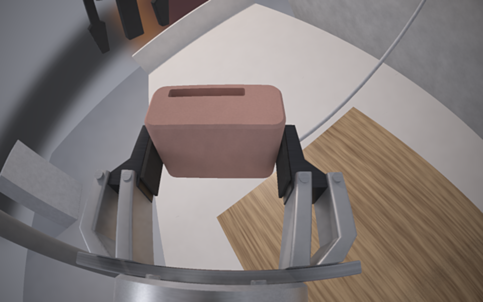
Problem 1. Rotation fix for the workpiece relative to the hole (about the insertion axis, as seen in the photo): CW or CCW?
CW
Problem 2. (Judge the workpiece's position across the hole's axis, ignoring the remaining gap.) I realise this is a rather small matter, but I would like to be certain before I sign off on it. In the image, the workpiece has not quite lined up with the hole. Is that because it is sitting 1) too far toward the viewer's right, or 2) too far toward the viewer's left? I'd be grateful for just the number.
2
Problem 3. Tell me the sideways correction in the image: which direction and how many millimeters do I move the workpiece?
Right, 24.6 mm
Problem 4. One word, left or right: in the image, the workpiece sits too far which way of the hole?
left
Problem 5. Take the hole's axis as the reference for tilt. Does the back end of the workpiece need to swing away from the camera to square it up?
No
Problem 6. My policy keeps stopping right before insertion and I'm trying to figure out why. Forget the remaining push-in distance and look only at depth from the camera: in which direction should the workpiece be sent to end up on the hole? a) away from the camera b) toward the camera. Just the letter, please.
b
